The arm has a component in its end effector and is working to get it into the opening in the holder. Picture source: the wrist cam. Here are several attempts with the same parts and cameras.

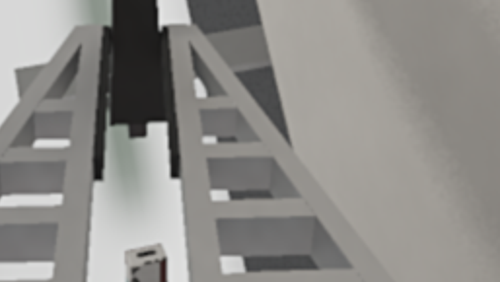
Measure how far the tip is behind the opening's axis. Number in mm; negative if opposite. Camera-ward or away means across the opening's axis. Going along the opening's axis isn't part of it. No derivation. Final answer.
2.1

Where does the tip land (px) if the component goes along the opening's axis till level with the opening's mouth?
(140, 247)

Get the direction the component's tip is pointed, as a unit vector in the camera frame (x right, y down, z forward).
[0.00, 0.92, 0.38]

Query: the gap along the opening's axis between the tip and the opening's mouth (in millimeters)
27.2 mm

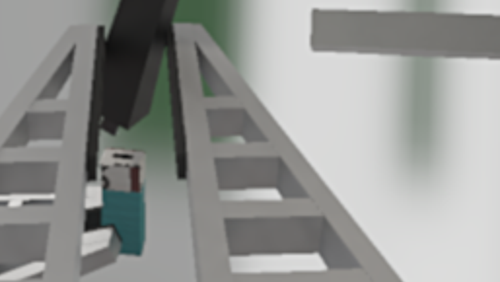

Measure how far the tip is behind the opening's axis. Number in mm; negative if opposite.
1.3

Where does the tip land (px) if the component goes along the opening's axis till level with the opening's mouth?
(108, 152)

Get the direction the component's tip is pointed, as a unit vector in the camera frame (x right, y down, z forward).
[-0.30, 0.87, 0.40]

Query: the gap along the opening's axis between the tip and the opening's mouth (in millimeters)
5.3 mm

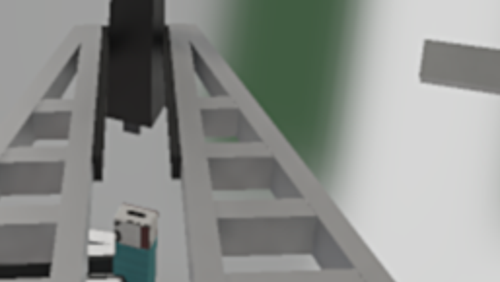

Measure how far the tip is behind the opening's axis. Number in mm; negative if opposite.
0.4

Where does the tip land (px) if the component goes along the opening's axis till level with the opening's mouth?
(130, 212)

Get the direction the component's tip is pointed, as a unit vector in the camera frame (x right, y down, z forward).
[-0.07, 0.88, 0.47]

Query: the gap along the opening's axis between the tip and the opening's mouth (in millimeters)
20.8 mm

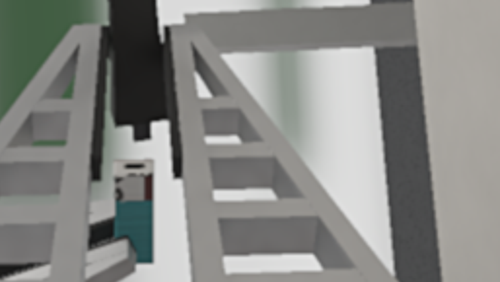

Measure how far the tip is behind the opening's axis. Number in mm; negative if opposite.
-2.0

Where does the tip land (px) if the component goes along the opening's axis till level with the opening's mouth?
(142, 172)

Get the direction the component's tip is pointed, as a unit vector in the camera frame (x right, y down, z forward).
[0.05, 0.96, 0.29]

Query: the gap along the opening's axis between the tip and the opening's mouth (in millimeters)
7.6 mm

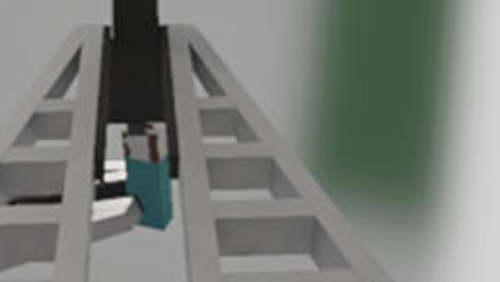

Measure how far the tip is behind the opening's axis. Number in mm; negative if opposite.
-3.4

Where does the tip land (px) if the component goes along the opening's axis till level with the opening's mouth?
(136, 135)

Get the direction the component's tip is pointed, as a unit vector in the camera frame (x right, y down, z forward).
[-0.02, 0.90, 0.43]

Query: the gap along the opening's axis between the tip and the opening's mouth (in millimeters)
0.3 mm

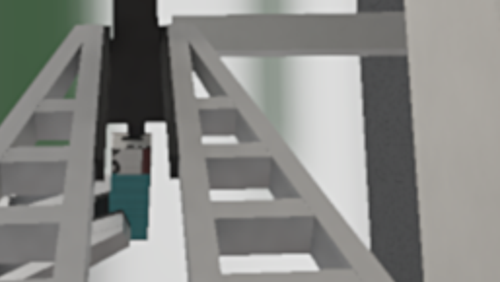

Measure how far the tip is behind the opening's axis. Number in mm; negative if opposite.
1.2

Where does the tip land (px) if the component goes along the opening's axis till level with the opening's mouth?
(136, 135)

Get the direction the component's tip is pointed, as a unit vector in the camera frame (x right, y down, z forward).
[-0.02, 0.90, 0.43]

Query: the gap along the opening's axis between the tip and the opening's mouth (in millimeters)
0.2 mm

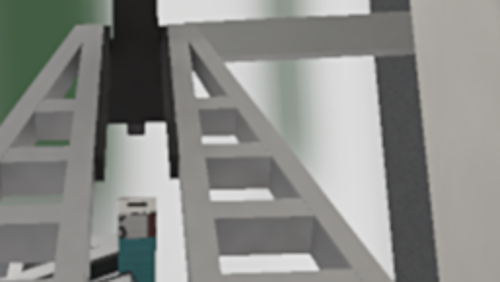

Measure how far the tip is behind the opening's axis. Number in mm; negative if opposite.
0.0

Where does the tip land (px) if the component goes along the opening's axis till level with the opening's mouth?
(137, 204)

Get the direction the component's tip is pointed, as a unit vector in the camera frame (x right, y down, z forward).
[-0.02, 0.90, 0.43]

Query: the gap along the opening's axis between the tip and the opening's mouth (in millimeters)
17.6 mm

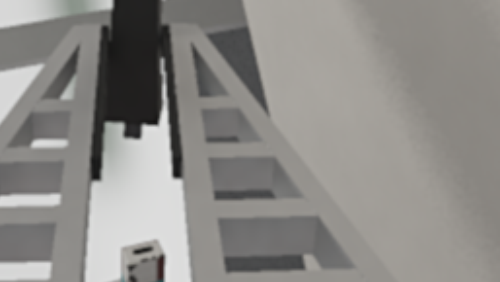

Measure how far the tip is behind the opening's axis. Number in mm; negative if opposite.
5.6

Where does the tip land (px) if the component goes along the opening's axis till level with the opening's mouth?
(133, 231)

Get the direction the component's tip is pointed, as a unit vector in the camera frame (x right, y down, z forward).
[-0.06, 0.93, 0.35]

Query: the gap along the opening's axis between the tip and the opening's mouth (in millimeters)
23.8 mm
